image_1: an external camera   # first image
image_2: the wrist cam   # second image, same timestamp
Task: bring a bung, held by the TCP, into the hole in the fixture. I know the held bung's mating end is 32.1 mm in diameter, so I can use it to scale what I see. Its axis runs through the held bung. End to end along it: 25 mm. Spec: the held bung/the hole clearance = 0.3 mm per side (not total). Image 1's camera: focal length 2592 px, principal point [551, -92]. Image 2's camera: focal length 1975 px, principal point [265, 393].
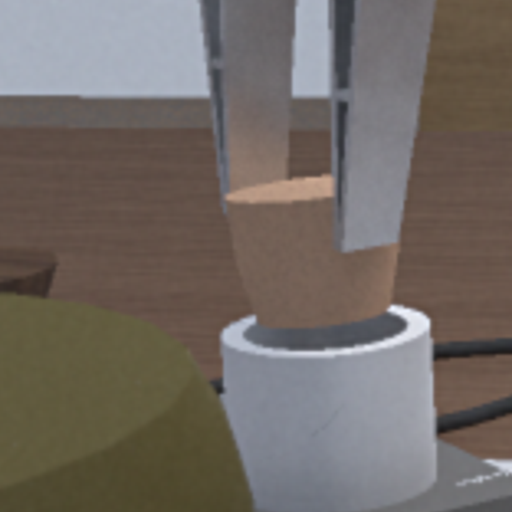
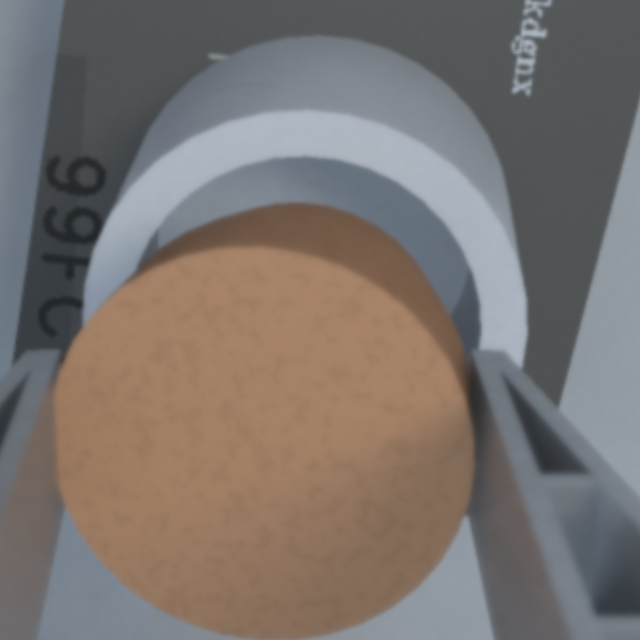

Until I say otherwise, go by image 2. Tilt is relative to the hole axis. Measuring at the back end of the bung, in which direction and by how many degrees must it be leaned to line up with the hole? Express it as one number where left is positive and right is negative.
-5°

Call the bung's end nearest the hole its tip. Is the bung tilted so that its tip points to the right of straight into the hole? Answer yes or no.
yes

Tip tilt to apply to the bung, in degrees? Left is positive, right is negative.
+5°
